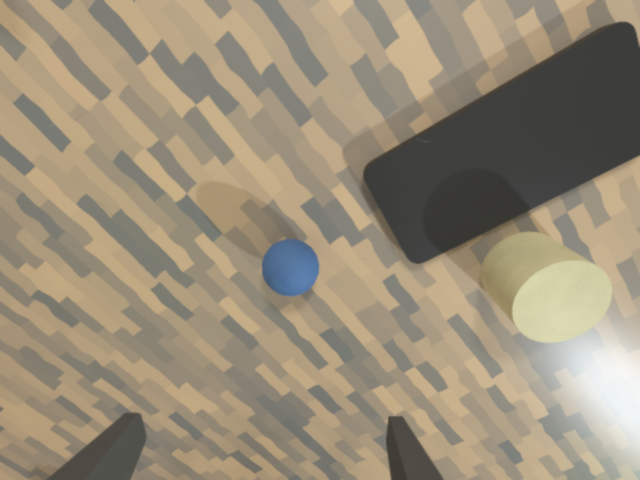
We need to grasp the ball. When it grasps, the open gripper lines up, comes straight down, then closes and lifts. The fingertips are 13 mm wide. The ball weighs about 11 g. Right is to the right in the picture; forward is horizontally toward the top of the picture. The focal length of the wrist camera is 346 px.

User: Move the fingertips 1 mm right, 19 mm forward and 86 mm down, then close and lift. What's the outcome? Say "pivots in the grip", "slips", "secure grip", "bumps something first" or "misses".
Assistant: secure grip

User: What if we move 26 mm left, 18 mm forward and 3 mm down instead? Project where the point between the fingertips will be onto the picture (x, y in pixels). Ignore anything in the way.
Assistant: (187, 379)

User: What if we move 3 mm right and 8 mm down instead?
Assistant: (275, 407)

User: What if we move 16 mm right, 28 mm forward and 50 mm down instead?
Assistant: (314, 285)
